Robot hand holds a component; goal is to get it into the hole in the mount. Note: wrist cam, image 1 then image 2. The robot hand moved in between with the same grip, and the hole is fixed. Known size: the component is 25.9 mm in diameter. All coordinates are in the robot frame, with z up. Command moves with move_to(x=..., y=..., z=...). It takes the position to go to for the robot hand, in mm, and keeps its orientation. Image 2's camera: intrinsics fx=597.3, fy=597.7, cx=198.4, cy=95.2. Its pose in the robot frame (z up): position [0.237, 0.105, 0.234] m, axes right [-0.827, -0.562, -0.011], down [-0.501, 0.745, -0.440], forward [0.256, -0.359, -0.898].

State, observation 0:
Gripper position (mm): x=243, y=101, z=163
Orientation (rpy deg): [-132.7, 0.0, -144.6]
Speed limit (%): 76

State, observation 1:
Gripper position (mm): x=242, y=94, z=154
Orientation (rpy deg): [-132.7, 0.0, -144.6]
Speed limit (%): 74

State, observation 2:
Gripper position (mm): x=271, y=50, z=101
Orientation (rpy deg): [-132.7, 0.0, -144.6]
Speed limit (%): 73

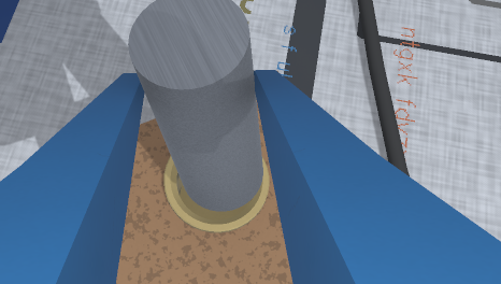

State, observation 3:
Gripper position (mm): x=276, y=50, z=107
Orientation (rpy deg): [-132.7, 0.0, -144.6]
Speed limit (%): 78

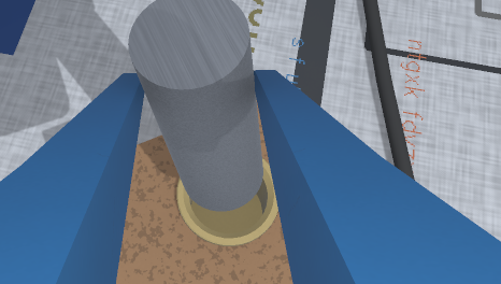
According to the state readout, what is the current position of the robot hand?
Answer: x=276, y=50, z=107
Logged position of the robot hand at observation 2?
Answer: x=271, y=50, z=101
